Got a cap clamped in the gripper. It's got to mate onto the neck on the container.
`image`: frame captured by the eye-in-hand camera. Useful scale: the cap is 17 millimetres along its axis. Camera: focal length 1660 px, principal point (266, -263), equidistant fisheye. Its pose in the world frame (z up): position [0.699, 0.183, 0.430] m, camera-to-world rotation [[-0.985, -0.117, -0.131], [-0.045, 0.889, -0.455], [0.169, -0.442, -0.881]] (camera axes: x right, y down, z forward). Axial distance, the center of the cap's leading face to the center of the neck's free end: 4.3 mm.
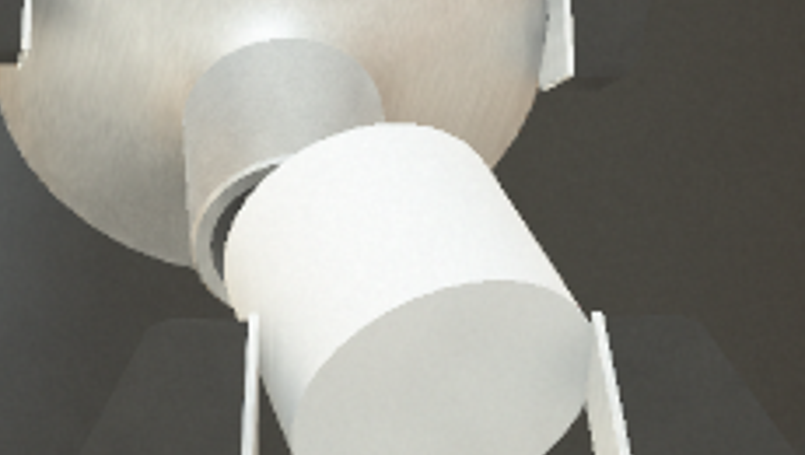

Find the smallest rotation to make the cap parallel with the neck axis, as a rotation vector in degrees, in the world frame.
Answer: [-2, 7, -8]
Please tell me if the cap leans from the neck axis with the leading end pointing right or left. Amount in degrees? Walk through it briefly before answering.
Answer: Leading end at (362, 239)
10 mm back along its center line: (410, 331)
If it were straight, that would be at (382, 335)
The difference has a component of 28.7 px right
At about 15.49 px/mm, that's 28.7 / 15.49 = 1.9 mm
Its rear end leans asin(1.9 / 10) = 11° that way, so its leading end points left
=> 11 deg left
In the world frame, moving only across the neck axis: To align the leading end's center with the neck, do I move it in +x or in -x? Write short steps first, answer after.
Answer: Move right ≈ -4.3 mm, along [-0.95, -0.20, 0.23]
Move away from the camera ≈ 3.0 mm, along [-0.31, 0.63, -0.71]
x: -4.3 × -0.95 + 3.0 × -0.31 = 3.2 mm
=> +x
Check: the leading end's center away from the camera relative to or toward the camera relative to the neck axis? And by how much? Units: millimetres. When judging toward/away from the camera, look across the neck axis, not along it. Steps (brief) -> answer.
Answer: Leading end at (362, 239), neck at (301, 244)
Gap along the axis ≈ 4.3 mm
Pushed straight on, it lands at (354, 201)
Its miss has a component of 32.2 px toward the camera
Scale that way ≈ 10.59 px/mm
Offset = 32.2 / 10.59 = 3.0 mm
=> 3.0 mm toward
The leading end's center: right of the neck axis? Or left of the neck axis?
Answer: right
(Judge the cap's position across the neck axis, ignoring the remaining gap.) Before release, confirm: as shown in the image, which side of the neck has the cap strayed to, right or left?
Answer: Right
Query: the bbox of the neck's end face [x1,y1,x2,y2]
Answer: [191, 156, 410, 324]
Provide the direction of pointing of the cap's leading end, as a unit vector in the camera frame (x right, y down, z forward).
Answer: [-0.26, -0.36, 0.89]
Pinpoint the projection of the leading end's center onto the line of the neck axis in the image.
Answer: (307, 282)
